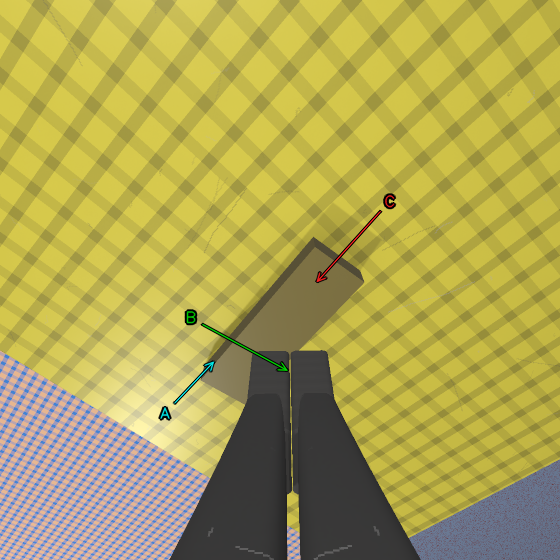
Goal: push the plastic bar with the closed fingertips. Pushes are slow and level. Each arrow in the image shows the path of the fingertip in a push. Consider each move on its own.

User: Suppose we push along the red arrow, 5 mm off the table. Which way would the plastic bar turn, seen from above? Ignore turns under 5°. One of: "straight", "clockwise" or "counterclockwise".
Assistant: straight

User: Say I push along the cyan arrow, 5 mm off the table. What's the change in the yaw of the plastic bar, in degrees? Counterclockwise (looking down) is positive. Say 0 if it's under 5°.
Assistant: 0
